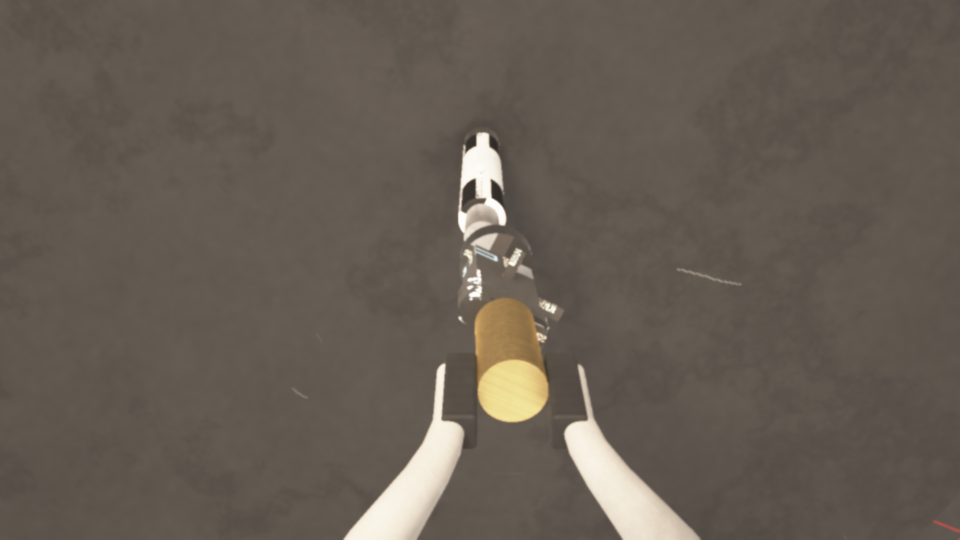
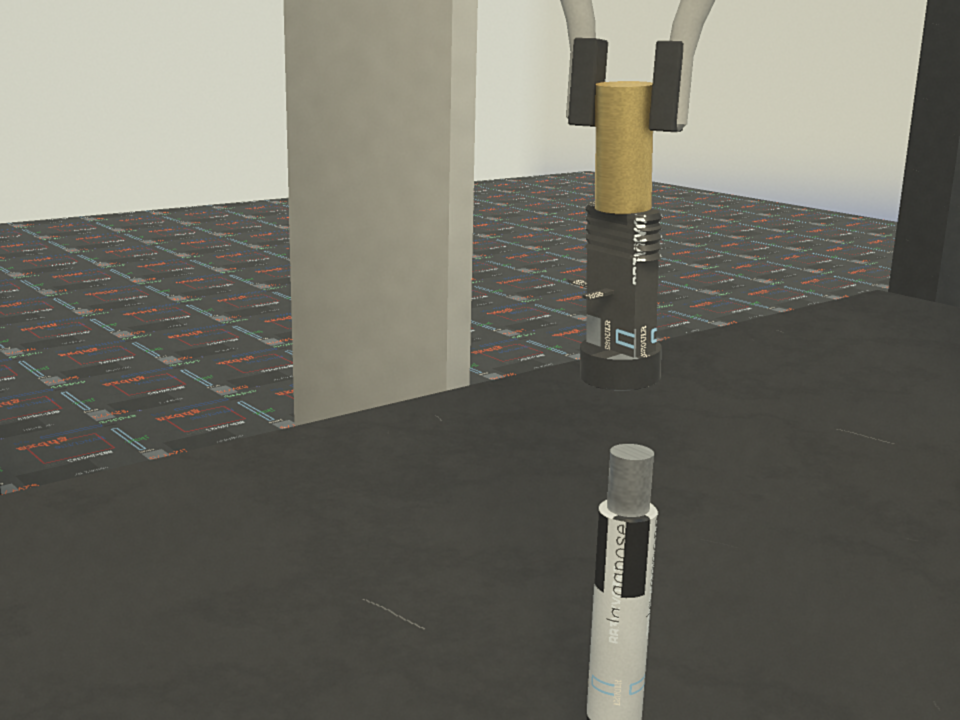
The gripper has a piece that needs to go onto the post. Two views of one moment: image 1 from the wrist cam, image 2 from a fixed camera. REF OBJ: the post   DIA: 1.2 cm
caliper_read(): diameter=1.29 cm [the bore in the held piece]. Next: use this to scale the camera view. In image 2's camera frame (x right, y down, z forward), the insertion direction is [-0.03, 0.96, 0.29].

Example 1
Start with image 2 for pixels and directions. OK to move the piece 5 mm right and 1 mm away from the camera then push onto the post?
No. Swing the piece's rear end 2° right and 3° away from the camera, pivoting on its leading end. Then make that move, and push it straight on.
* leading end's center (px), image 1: [495, 258]
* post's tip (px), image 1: [482, 238]
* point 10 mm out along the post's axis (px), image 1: [482, 250]
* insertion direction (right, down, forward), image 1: [0.00, -0.42, 0.91]
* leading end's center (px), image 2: [620, 376]
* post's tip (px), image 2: [632, 451]
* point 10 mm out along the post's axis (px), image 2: [634, 417]
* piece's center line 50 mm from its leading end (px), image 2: [623, 192]
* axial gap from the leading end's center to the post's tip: 22 mm
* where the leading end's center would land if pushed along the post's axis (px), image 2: [615, 452]
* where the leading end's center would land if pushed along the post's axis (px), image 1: [494, 231]
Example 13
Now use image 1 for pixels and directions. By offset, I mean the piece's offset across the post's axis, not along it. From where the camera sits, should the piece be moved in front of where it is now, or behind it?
behind
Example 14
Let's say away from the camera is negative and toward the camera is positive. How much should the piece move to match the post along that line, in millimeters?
-2 mm
